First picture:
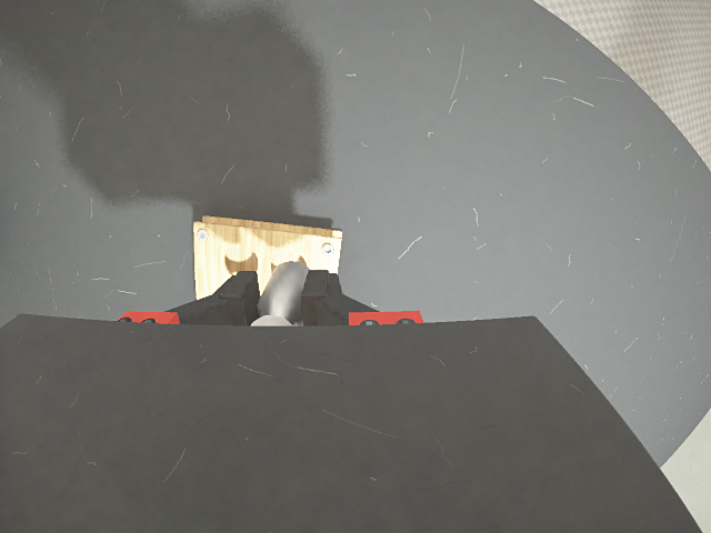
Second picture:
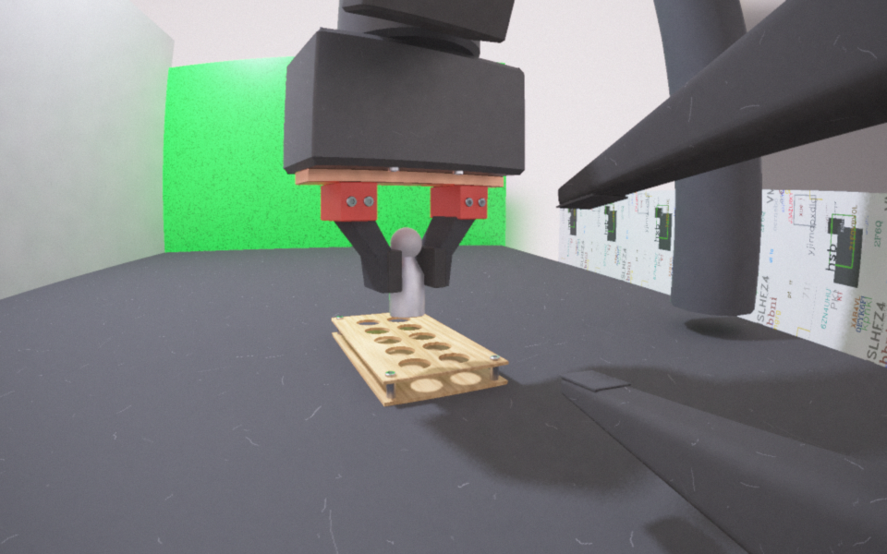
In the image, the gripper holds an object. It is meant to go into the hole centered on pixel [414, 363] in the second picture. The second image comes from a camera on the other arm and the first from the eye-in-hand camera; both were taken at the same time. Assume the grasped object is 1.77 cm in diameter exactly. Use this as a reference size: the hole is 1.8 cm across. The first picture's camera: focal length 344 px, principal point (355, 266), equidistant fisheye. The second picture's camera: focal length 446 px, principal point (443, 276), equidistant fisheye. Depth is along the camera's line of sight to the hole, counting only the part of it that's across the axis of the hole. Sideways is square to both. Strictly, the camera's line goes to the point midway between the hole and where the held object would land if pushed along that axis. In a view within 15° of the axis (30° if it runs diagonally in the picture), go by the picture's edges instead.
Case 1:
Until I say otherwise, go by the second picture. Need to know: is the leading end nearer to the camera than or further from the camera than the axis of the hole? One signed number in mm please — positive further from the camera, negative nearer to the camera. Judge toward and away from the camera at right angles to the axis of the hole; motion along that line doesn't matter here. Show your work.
The second picture: leading end at (407, 315), hole at (414, 363)
The first picture: leading end at (293, 281), hole at (288, 268)
Let g be the gap along the axis, d the offset away from the second picture's camera, and s the offset to the right in the second picture
s ≈ -3.6 mm
In the second picture it looks 24.1 mm out along the axis: 0.94 g + 0.34 d = 24.1
In the first picture it looks 3.7 mm out along the axis: 0.4 g + 0.92 d - 0.03 s = 3.7
Solving: g = 28.7 mm, d = -8.6 mm
Answer: -8.6
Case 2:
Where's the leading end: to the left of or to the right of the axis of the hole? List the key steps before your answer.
Leading end at (407, 315), hole at (414, 363)
Gap along the axis ≈ 28.8 mm
Pushed straight in, it lands at (408, 369)
Its miss has a component of 6.8 px to the left
Scale that way ≈ 1.89 px/mm
Offset = 6.8 / 1.89 = 3.6 mm
Answer: Left
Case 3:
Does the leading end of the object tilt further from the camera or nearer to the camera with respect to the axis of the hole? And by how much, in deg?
Nearer, 7 degrees
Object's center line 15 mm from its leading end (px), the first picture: (285, 302)
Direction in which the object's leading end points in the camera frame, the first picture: [0.03, -0.46, 0.89]
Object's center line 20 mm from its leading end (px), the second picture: (406, 276)
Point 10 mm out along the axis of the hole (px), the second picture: (414, 346)
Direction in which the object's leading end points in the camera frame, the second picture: [0.01, 1.00, 0.03]
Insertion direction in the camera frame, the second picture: [-0.01, 0.99, 0.16]
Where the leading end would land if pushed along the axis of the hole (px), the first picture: (302, 256)
